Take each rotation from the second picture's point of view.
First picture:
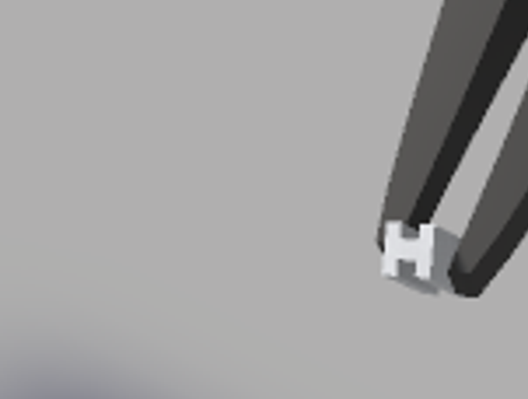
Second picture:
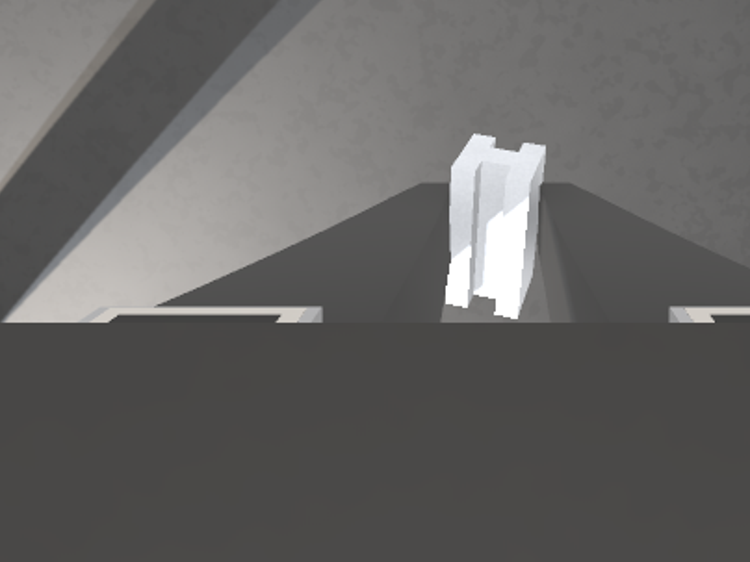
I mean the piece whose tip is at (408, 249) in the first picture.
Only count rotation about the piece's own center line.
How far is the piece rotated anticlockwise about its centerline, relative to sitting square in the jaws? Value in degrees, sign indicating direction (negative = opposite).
-15
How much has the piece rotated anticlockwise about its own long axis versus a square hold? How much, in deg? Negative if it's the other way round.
-15
